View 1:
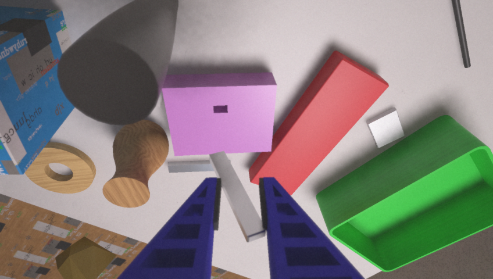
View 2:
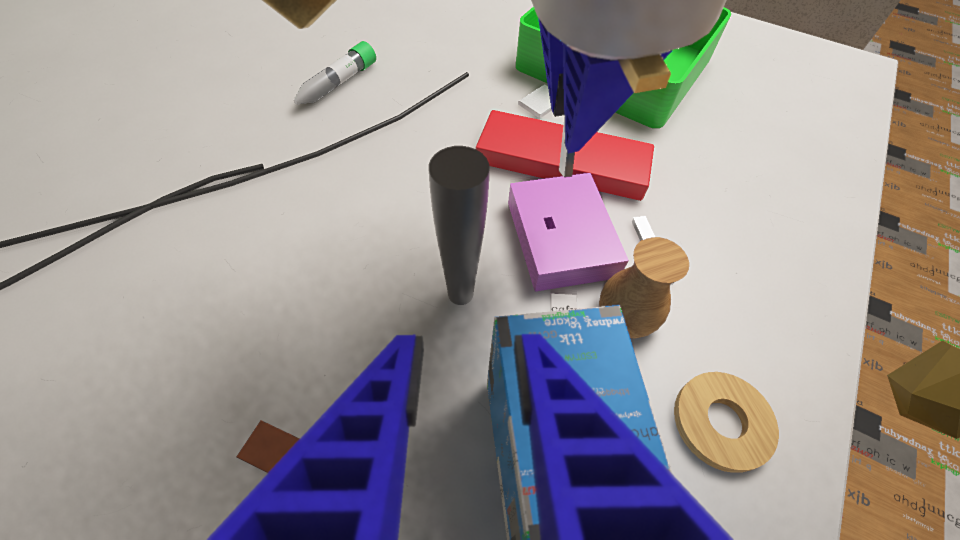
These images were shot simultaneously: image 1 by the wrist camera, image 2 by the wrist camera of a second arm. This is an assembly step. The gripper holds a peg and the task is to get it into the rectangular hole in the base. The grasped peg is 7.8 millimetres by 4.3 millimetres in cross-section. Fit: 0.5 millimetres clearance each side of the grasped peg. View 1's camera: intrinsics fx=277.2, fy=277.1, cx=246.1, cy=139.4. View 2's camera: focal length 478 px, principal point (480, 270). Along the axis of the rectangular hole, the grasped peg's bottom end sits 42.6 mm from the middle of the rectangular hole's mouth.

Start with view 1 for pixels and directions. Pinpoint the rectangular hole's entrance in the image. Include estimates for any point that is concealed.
(220, 109)
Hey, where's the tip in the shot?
(216, 155)
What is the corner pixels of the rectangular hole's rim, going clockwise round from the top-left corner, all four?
(213, 105), (227, 105), (227, 112), (213, 113)
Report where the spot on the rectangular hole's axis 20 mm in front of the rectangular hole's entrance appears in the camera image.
(221, 127)
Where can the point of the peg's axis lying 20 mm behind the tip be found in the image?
(230, 182)
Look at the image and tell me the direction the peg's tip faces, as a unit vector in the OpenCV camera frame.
[-0.39, -0.58, 0.72]
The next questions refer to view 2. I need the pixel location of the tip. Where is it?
(565, 174)
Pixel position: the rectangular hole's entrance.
(549, 223)
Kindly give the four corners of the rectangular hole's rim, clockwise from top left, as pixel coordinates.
(543, 217), (551, 216), (556, 228), (547, 229)
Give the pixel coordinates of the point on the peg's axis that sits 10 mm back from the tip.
(567, 156)
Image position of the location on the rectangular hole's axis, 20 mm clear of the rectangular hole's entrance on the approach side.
(555, 200)
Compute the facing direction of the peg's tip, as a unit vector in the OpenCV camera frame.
[0.02, 0.77, 0.64]
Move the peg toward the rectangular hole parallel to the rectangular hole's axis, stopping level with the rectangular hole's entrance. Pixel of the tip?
(552, 226)
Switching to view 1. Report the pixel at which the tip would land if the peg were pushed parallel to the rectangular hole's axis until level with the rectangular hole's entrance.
(216, 110)
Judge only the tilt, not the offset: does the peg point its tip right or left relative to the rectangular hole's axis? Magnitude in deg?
Left, 18°
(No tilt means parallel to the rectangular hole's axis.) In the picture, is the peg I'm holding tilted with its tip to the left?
Yes
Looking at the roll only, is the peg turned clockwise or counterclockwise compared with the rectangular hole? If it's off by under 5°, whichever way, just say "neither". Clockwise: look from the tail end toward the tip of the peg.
neither
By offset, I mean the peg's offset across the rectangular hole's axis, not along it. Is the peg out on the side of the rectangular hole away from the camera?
Yes
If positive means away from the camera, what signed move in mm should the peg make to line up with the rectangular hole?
-1 mm
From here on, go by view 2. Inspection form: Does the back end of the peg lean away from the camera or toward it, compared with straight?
The back end leans 16° away from the camera.
